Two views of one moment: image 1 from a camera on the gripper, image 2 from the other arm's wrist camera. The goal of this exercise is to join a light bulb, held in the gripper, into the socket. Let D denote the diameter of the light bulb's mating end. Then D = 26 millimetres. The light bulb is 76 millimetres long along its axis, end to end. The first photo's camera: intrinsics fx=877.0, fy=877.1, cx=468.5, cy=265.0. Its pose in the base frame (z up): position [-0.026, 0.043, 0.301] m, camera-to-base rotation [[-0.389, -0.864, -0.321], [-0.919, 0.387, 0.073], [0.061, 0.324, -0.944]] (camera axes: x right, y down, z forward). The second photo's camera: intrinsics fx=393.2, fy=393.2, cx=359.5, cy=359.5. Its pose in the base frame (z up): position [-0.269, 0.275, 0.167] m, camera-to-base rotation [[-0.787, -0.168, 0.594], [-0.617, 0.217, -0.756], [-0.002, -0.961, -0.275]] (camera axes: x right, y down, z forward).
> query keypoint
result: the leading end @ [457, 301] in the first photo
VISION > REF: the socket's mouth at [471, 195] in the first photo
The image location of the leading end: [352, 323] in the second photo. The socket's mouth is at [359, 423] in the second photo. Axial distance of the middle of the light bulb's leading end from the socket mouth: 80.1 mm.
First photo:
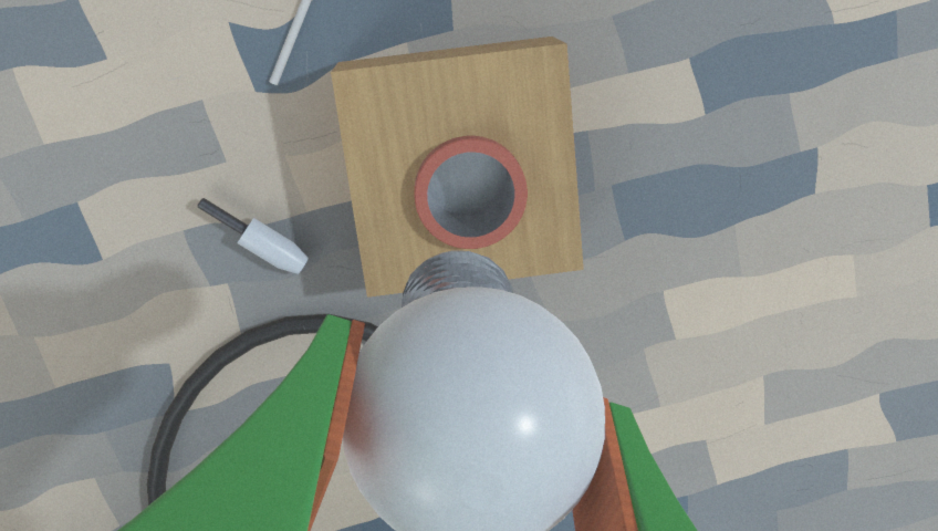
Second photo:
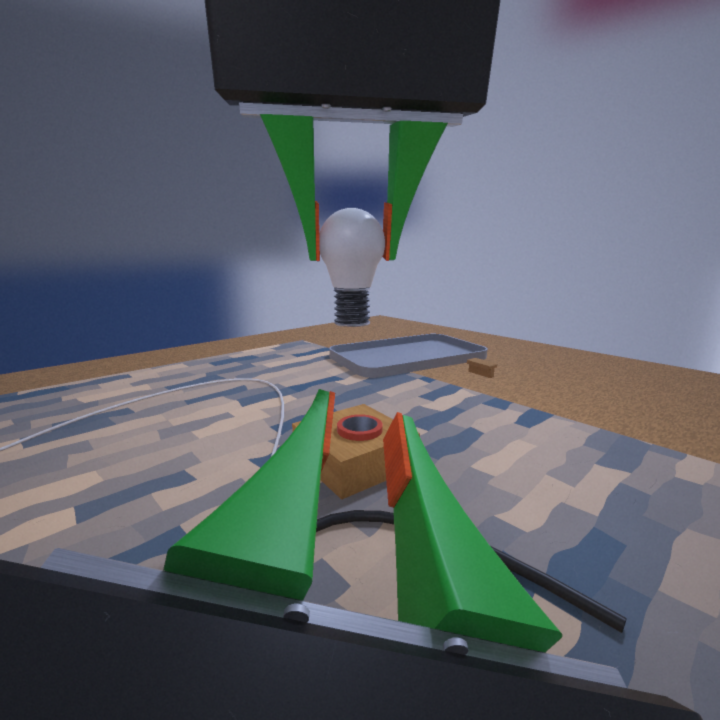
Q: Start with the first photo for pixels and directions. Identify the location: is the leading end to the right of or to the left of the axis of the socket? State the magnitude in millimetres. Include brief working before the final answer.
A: Leading end at [457, 301], socket at [471, 195]
Gap along the axis ≈ 80.1 mm
Pushed straight in, it lands at [444, 209]
Its miss has a component of 28.5 px to the left
Scale that way ≈ 3.19 px/mm
Offset = 28.5 / 3.19 = 8.9 mm
So: left, 8.9 mm

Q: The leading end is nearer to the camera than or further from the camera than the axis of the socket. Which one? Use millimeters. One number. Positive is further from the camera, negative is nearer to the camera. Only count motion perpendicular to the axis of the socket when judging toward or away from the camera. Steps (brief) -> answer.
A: The first photo: leading end at [457, 301], socket at [471, 195]
The second photo: leading end at [352, 323], socket at [359, 423]
Let g be the gap along the axis, d the offset away from the first photo's camera, and s the offset to the right in the first photo
s ≈ -8.9 mm
In the first photo it looks 22.5 mm out along the axis: 0.26 g + 0.96 d + 0.06 s = 22.5
In the second photo it looks 69.2 mm out along the axis: 0.91 g - 0.33 d + 0.27 s = 69.2
Solving: g = 79.6 mm, d = 2.4 mm
So: 2.4
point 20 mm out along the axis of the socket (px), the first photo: [475, 212]
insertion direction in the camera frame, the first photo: [-0.06, -0.32, 0.94]
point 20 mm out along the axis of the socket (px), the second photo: [359, 399]
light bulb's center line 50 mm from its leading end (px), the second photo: [351, 250]
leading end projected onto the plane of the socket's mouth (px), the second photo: [353, 427]

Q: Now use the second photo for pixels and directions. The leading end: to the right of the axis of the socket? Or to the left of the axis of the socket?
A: left

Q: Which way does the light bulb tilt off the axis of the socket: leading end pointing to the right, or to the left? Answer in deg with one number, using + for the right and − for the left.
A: 0
